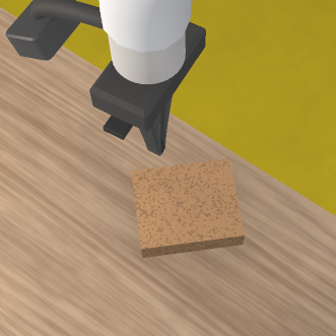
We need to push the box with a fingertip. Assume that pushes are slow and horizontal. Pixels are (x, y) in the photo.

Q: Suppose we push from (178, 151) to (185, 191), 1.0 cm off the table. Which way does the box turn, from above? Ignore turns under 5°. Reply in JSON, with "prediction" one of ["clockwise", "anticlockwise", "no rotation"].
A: {"prediction": "no rotation"}
